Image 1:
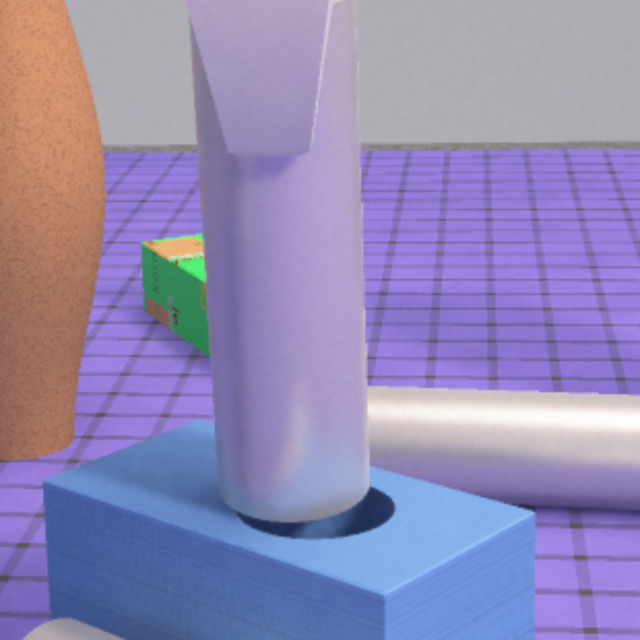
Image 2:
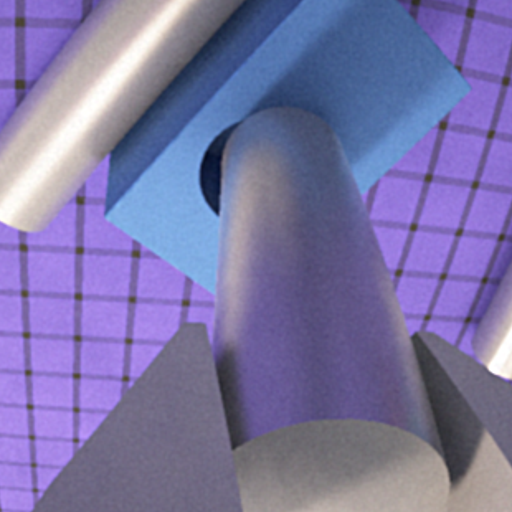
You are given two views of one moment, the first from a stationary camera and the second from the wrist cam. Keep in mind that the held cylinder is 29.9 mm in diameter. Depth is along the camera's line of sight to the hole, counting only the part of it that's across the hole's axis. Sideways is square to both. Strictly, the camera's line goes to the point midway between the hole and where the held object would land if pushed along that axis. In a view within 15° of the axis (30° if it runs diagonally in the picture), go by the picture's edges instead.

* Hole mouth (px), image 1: [315, 507]
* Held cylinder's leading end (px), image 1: [294, 483]
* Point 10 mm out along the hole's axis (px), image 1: [314, 459]
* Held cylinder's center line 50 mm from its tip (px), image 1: [283, 248]
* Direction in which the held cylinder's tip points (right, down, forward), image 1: [0.05, 0.93, 0.36]
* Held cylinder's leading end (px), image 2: [283, 165]
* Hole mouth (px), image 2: [260, 175]
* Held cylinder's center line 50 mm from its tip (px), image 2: [301, 278]
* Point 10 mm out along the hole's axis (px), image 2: [267, 193]
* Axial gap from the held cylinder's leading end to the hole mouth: 3.2 mm
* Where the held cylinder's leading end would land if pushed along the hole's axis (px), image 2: [281, 160]
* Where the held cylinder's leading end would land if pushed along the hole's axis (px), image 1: [294, 498]

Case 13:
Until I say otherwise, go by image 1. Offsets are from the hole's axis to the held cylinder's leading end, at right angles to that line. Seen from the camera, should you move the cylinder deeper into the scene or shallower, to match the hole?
Shallower

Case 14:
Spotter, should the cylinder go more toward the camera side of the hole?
Yes

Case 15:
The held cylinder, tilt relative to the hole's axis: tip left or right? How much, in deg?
Right, 1 degree

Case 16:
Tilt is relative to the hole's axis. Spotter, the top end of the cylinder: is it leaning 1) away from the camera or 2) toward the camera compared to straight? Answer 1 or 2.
2

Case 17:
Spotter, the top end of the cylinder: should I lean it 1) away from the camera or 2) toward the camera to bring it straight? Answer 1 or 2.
1

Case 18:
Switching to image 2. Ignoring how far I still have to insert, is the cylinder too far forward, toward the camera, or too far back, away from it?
It's too far forward.
